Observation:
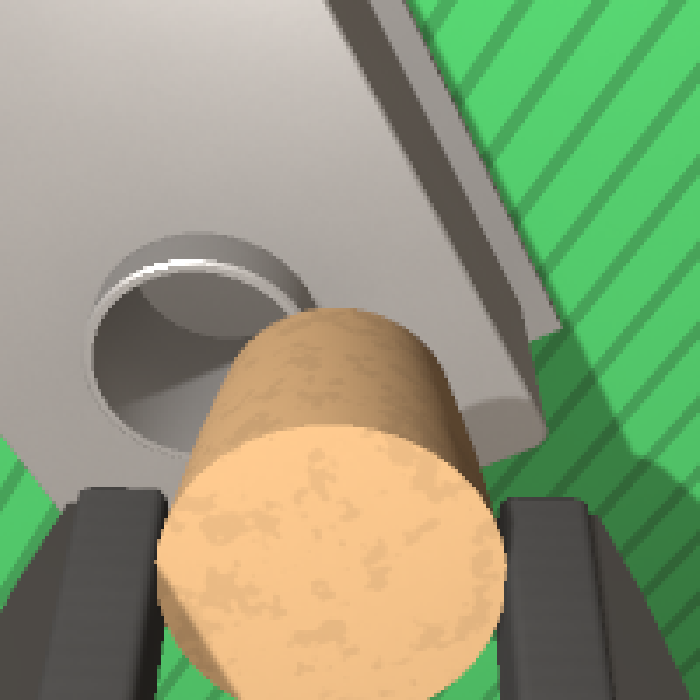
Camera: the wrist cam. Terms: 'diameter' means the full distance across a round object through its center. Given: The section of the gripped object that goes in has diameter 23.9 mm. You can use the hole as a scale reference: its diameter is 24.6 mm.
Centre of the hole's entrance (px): [200, 366]
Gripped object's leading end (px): [337, 415]
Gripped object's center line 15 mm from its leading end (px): [334, 500]
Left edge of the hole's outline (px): [92, 352]
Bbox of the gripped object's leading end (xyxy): [220, 307, 453, 516]
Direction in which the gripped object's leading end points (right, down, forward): [0.00, -0.37, 0.93]
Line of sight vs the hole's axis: 33.5°
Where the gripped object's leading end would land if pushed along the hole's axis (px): [342, 280]

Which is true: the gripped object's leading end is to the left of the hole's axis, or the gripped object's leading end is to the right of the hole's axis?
Right

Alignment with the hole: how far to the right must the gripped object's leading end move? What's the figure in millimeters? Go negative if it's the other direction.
-14.3

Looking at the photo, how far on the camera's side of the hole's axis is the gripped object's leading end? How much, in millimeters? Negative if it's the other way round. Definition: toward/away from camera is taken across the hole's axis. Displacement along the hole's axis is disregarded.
13.5

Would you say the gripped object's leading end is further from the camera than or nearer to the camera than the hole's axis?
Nearer

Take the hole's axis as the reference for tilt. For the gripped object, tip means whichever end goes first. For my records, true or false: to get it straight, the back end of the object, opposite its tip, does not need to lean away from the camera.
False

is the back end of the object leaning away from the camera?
no
